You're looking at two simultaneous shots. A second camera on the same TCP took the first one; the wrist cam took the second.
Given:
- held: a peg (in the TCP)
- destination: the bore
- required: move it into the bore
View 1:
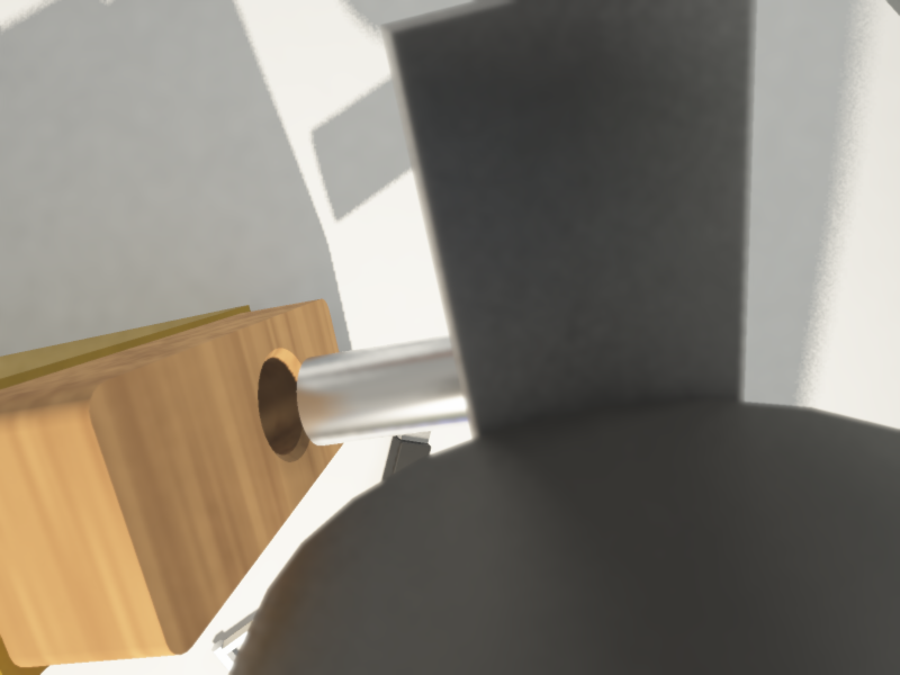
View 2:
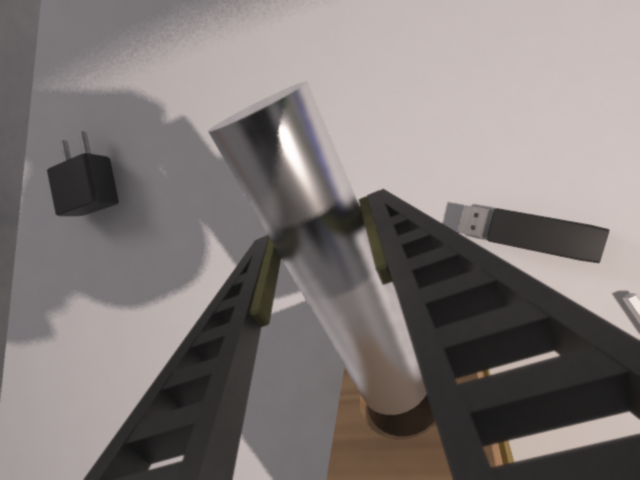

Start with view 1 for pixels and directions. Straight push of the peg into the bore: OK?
Yes. It's lined up and straight, so guide it straight in.
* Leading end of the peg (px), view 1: (317, 400)
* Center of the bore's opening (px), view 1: (288, 404)
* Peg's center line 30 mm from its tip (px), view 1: (433, 383)
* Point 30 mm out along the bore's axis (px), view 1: (401, 387)
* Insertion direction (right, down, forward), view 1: [-0.98, 0.16, 0.14]
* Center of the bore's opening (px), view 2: (401, 394)
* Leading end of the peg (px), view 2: (394, 380)
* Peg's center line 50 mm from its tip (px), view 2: (331, 255)
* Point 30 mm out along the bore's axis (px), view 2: (370, 330)
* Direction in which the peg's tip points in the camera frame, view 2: [0.40, 0.80, 0.44]
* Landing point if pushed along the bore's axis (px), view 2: (402, 396)
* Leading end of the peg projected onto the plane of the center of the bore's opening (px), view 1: (287, 405)
